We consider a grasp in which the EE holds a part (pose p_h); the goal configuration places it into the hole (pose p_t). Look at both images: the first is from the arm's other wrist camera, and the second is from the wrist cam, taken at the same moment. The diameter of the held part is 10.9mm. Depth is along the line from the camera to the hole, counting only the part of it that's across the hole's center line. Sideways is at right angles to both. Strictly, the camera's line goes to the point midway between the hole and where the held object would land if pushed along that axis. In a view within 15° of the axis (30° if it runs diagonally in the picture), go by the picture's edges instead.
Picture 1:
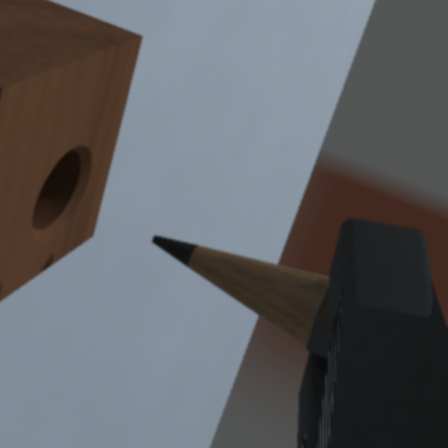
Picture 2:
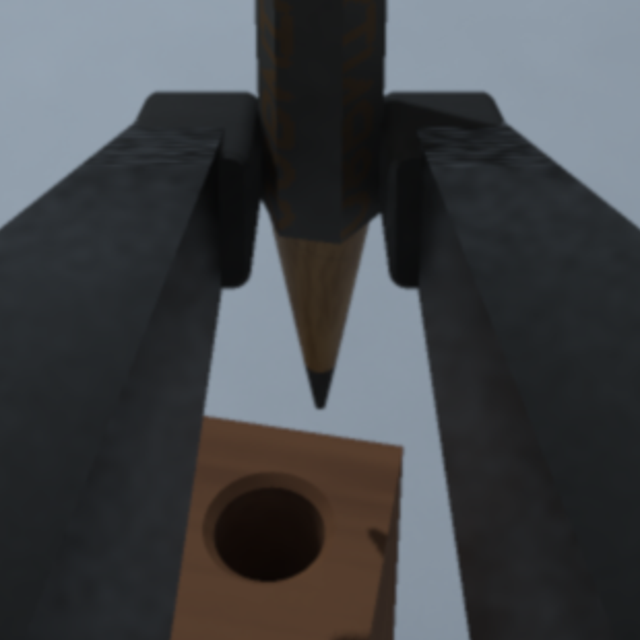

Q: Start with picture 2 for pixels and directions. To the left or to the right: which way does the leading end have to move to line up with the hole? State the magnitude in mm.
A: 5 mm left
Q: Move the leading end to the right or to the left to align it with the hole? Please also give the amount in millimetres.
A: 5 mm left
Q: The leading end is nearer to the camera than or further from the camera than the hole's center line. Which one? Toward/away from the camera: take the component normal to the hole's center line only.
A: further
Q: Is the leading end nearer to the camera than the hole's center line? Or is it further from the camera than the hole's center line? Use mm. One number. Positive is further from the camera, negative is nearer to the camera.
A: 5
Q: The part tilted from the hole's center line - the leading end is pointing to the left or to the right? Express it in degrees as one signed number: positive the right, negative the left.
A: 0.0
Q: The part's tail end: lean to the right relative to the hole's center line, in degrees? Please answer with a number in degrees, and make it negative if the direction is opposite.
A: 0.0
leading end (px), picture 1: (153, 238)
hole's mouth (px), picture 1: (63, 192)
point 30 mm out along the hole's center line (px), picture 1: (261, 280)
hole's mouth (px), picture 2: (269, 526)
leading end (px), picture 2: (320, 405)
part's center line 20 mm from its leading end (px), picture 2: (320, 253)
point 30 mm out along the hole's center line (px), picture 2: (262, 308)
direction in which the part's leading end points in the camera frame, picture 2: [0.00, 0.85, 0.53]
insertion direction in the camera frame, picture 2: [0.00, 0.85, 0.53]
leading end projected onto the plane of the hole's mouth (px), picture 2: (320, 487)
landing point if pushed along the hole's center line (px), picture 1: (79, 205)
